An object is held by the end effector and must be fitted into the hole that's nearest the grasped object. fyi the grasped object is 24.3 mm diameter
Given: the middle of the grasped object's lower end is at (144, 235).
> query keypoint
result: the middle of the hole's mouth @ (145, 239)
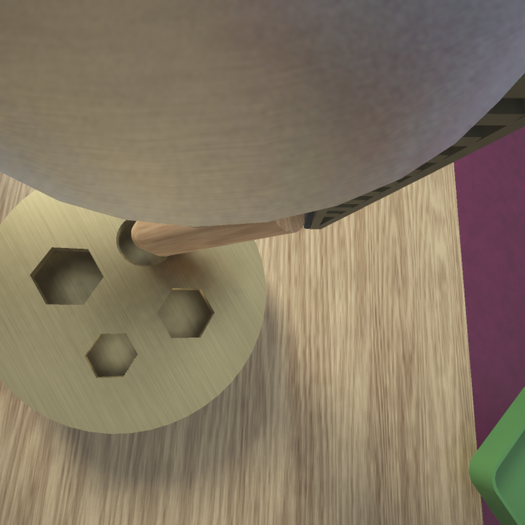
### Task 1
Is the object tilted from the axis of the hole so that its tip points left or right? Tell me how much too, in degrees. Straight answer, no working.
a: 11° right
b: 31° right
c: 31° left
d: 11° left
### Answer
c
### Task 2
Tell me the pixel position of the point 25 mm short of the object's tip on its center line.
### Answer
(175, 227)
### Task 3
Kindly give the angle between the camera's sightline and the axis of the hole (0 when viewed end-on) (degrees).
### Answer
15°
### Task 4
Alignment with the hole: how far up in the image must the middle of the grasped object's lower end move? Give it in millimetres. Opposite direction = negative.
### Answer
-1
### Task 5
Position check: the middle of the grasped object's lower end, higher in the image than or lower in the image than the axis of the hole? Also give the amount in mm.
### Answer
higher, 1 mm
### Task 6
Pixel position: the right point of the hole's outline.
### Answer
(171, 242)
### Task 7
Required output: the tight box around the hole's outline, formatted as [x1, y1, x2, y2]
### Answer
[118, 215, 171, 264]
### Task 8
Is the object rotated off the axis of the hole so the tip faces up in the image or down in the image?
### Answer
up
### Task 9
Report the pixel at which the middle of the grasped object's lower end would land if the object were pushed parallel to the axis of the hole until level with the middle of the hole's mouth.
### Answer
(144, 237)
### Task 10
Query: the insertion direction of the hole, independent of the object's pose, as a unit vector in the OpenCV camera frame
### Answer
[-0.32, 0.21, 0.92]
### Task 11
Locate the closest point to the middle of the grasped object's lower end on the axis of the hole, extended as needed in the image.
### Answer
(145, 237)
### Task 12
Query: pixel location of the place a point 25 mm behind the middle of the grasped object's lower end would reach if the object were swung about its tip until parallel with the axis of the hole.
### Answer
(145, 219)
